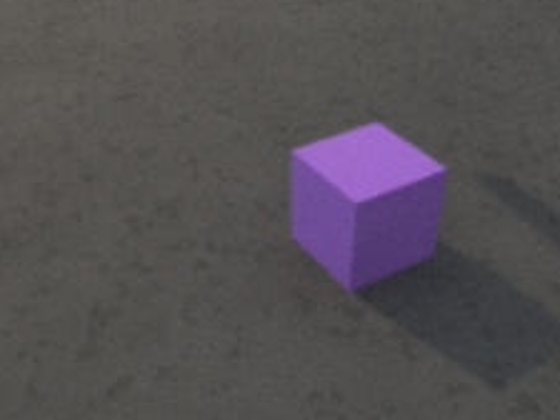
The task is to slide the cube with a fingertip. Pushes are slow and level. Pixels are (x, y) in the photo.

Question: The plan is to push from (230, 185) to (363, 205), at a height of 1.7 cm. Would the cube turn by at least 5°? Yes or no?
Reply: No
